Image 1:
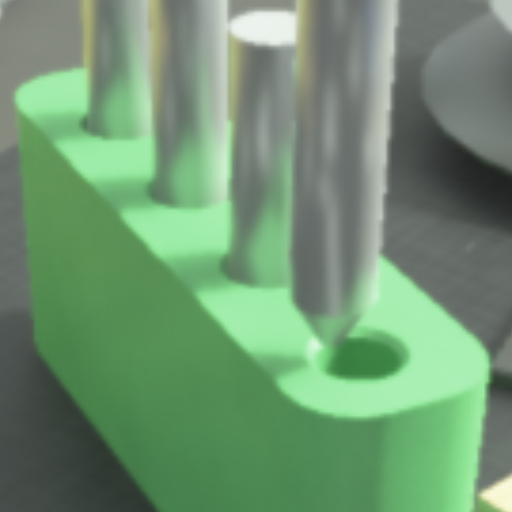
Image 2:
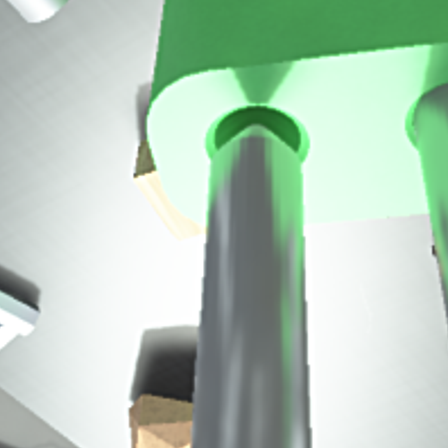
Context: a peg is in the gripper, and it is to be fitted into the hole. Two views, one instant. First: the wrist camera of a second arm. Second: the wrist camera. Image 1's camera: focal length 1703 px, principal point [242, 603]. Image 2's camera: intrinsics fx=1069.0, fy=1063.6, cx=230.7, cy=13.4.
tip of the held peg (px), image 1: [330, 341]
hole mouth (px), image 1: [358, 353]
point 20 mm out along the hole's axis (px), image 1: [367, 202]
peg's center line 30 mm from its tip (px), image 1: [341, 102]
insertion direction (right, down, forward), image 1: [-0.01, 0.77, 0.64]
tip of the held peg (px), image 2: [256, 134]
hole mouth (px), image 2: [257, 144]
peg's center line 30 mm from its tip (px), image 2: [252, 345]
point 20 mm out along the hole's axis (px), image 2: [255, 271]
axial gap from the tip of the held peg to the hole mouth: 2.4 mm
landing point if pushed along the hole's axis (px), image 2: [256, 120]
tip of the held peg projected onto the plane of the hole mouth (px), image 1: [329, 358]
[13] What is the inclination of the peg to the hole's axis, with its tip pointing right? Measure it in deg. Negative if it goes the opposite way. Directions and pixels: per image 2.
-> 0
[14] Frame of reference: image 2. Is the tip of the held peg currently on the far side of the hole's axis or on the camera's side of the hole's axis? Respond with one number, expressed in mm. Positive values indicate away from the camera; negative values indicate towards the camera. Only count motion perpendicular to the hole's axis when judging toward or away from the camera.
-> -3.8
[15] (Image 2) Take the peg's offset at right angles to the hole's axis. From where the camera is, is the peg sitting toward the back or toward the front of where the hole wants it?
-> front
